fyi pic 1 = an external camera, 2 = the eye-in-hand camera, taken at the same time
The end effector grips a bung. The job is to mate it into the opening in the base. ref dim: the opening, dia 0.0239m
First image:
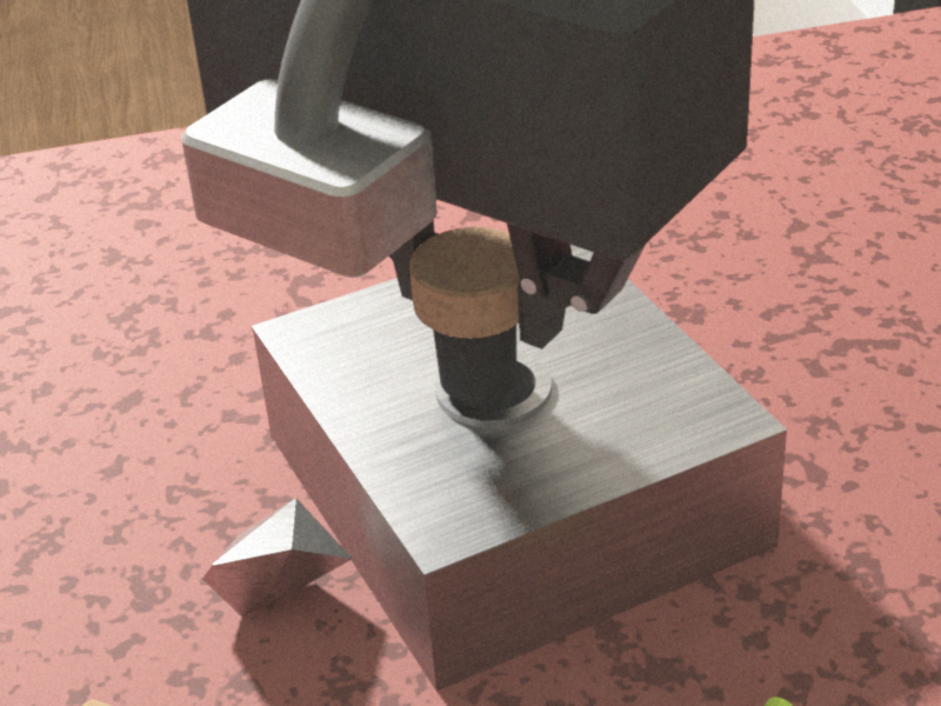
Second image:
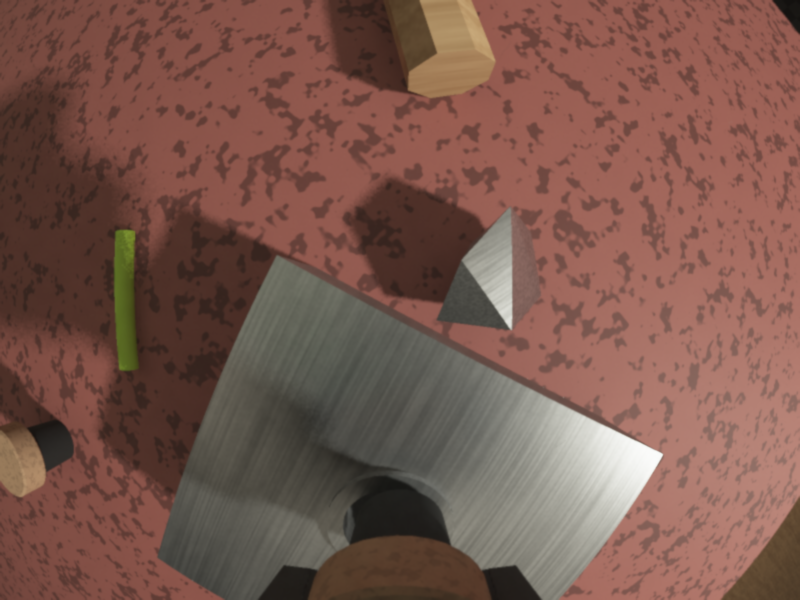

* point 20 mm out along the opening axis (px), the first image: (489, 325)
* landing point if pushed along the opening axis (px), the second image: (400, 519)
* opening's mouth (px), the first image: (493, 383)
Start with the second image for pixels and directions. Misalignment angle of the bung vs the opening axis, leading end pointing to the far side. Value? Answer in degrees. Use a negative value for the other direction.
0.0
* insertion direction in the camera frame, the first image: [0.06, 0.79, 0.61]
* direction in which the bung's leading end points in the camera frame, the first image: [0.05, 0.79, 0.61]
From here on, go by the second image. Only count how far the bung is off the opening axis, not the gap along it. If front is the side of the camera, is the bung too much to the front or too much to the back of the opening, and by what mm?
Too much to the front, 3.3 mm.
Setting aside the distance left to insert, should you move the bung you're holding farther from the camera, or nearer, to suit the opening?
Farther
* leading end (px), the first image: (478, 378)
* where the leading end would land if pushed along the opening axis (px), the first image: (478, 386)
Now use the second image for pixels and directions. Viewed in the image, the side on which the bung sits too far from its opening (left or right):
Right
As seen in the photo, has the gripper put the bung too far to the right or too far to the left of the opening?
It has put it too far to the right.
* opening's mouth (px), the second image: (389, 529)
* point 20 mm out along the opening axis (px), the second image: (387, 579)
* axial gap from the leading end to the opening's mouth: 3.0 mm
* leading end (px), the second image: (400, 525)
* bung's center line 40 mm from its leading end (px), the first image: (470, 259)
